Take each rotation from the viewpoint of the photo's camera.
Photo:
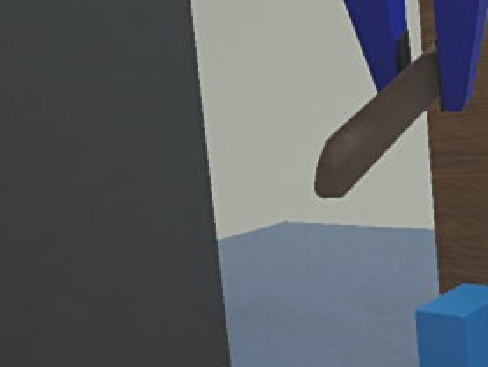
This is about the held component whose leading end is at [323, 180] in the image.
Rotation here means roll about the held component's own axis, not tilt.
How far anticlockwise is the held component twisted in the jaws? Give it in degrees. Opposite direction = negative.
-17

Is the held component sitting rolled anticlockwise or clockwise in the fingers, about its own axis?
Clockwise
